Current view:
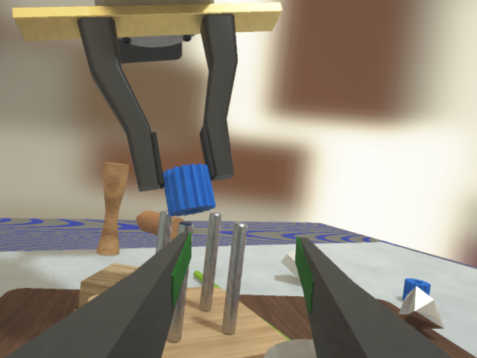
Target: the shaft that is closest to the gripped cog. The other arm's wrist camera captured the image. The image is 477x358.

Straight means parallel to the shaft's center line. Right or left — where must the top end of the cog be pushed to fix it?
It must be pushed to the right.
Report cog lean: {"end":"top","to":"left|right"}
{"end":"top","to":"left"}
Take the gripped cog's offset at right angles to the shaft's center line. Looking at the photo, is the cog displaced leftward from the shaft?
No
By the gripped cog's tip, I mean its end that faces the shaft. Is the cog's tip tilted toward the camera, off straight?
Yes.
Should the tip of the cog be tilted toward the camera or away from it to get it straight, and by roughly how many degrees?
Away from the camera, 17°
